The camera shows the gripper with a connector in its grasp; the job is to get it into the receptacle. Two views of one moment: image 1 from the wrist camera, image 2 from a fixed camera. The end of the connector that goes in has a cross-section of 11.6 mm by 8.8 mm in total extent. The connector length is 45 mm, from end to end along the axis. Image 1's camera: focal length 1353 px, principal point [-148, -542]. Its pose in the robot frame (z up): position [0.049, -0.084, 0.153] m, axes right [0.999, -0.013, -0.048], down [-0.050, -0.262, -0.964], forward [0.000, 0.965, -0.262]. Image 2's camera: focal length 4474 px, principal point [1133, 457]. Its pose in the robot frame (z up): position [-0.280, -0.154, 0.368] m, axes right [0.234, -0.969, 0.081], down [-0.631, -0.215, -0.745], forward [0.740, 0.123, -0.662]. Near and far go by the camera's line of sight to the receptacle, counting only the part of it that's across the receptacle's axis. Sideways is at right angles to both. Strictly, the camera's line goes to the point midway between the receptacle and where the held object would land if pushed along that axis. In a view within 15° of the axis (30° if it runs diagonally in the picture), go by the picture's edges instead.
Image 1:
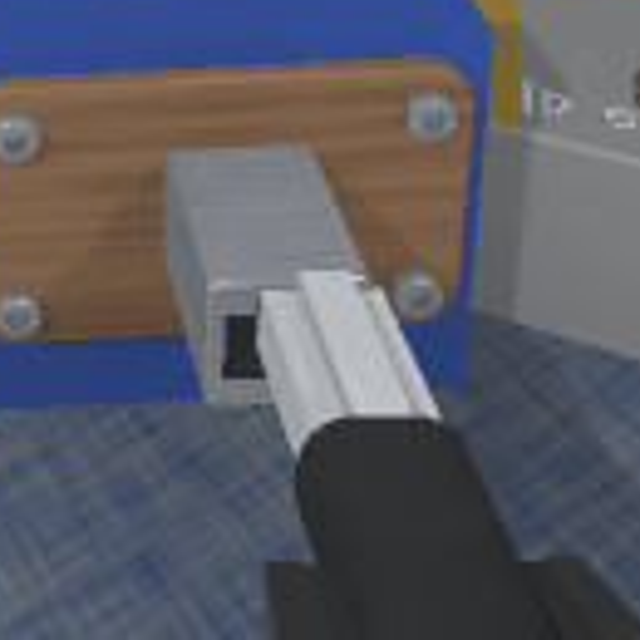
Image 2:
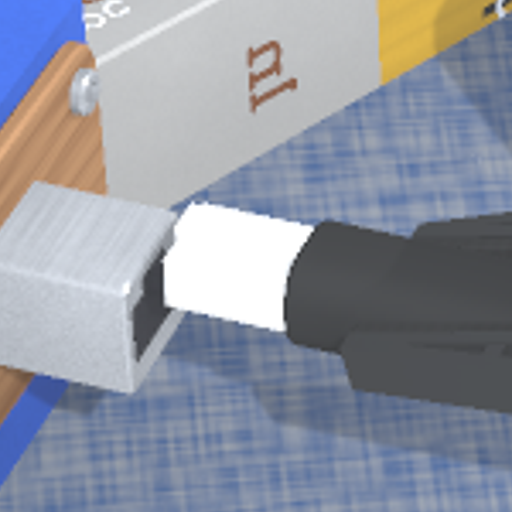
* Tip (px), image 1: [317, 314]
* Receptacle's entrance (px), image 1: [288, 344]
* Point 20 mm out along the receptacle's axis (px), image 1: [362, 551]
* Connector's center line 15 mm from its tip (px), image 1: [377, 466]
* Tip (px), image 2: [183, 253]
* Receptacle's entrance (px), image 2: [156, 303]
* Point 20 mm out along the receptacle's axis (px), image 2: [319, 340]
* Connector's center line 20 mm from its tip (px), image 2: [347, 290]
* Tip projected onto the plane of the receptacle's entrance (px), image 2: [158, 248]
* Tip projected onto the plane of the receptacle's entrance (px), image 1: [307, 288]

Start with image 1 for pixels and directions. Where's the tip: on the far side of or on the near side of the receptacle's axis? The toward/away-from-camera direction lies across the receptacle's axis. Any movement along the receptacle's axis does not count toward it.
Near side

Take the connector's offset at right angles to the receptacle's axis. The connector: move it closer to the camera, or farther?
Farther

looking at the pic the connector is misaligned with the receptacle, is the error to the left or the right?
to the right

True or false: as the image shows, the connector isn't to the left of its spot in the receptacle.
True

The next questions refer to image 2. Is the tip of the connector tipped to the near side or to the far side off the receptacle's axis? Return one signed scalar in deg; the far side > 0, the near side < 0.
0
